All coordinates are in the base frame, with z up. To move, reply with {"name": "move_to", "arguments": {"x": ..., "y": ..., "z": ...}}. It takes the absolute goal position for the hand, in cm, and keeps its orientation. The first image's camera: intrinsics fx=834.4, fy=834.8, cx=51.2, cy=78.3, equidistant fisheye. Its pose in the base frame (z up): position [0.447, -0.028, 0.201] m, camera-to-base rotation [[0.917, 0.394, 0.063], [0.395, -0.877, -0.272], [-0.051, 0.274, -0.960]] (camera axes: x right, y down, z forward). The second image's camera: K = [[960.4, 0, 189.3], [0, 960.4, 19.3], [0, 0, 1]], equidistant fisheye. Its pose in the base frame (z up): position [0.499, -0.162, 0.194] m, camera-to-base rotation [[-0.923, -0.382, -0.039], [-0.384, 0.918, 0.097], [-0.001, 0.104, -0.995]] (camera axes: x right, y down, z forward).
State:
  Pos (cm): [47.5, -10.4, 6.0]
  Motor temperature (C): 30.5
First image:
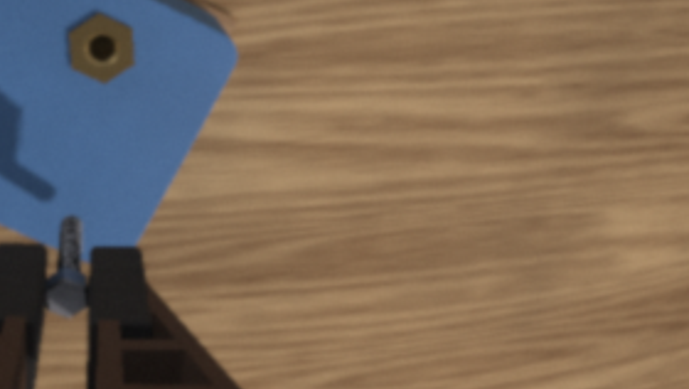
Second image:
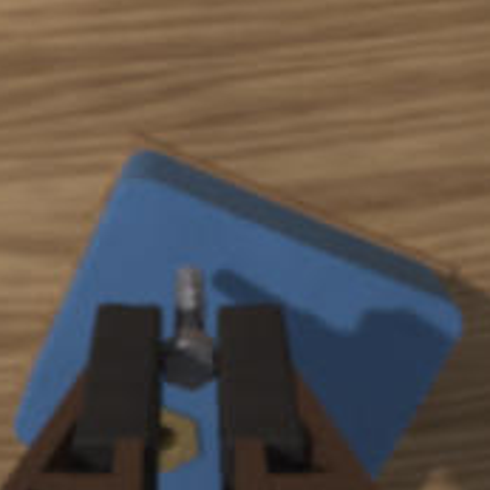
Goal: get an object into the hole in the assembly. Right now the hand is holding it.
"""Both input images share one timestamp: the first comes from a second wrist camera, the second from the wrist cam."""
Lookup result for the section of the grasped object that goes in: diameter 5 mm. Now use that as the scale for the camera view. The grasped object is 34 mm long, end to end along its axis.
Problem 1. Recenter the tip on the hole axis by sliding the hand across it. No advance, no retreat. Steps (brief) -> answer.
Now at [47.5, -10.4, 6.0]
Move by [-1.0, 3.7, 0.0]
x: 47.5 - 1.0 = 46.5
y: -10.4 + 3.7 = -6.7
z: 6.0 + 0.0 = 6.0
So: {"name": "move_to", "arguments": {"x": 46.5, "y": -6.7, "z": 6.0}}
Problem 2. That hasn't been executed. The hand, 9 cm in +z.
{"name": "move_to", "arguments": {"x": 47.5, "y": -10.4, "z": 15.0}}
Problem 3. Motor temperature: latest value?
30.5 C
